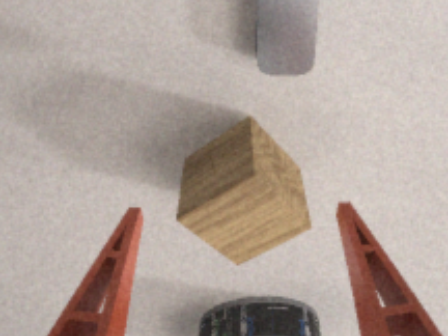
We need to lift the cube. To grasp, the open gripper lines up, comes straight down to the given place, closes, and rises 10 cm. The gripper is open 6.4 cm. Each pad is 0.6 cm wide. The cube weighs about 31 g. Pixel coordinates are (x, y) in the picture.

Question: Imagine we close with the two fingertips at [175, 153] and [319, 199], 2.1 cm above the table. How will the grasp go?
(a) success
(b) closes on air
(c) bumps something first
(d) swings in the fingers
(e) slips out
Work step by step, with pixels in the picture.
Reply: Way in: clear.
The fingers overlap it by 1.7 cm from their tips.
Width at the pads: 4.2 cm
Once gripped, the pads press on it about 15° from head-on.
Weight: about 31 g
Center of mass: [243, 192], 1.1 cm horizontally from the middle of where it's gripped
The pads can hold that.
Answer: a
